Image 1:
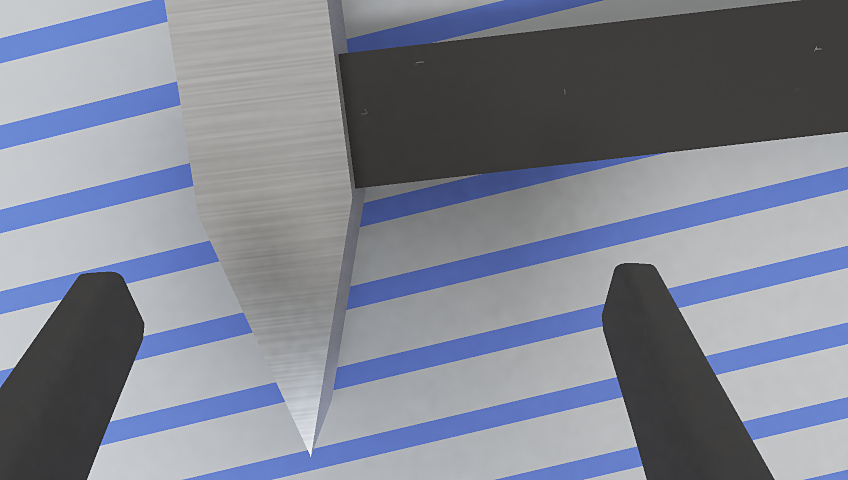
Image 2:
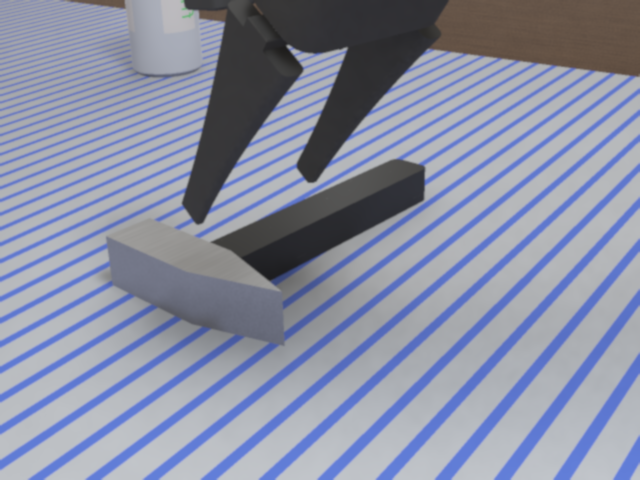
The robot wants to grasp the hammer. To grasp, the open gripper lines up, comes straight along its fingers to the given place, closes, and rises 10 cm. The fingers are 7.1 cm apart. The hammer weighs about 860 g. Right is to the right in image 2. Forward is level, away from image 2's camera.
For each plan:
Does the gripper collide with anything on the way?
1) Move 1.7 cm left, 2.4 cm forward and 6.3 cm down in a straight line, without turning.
Yes
